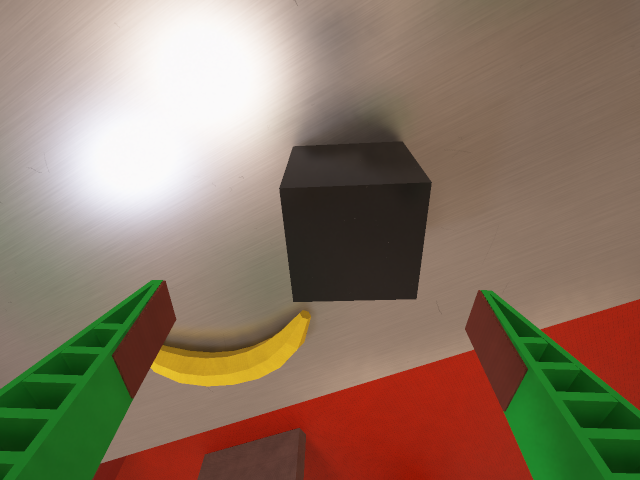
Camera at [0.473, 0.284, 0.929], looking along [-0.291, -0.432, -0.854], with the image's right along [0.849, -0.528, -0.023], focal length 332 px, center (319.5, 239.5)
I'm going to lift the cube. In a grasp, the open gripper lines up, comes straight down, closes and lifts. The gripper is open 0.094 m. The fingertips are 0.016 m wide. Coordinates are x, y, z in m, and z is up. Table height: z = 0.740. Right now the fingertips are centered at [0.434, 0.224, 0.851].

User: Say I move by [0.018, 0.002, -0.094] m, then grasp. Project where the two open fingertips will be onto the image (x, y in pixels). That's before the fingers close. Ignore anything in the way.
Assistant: [263, 166] and [437, 171]

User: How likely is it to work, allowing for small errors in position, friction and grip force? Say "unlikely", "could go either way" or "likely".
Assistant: likely
